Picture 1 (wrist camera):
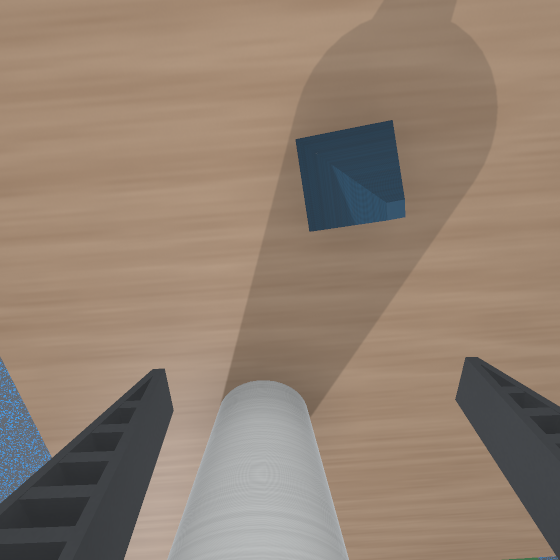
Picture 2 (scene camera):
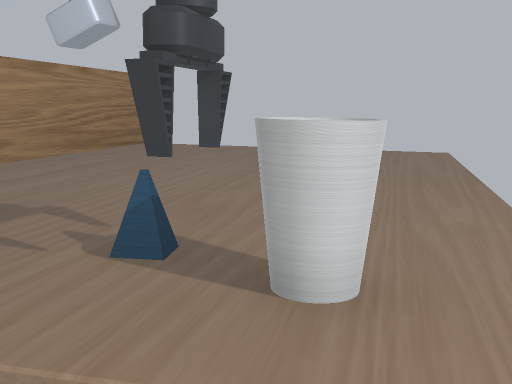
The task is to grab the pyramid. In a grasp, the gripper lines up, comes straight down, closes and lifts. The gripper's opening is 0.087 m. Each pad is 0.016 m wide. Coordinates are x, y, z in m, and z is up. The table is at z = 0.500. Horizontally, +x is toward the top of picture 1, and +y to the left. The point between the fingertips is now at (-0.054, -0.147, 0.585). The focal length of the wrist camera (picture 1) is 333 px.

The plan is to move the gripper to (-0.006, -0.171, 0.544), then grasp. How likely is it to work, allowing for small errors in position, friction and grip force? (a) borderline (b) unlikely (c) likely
c

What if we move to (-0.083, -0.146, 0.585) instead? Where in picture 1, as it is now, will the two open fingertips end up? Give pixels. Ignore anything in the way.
(175, 458) and (435, 448)

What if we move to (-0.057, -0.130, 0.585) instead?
(112, 399) and (401, 388)
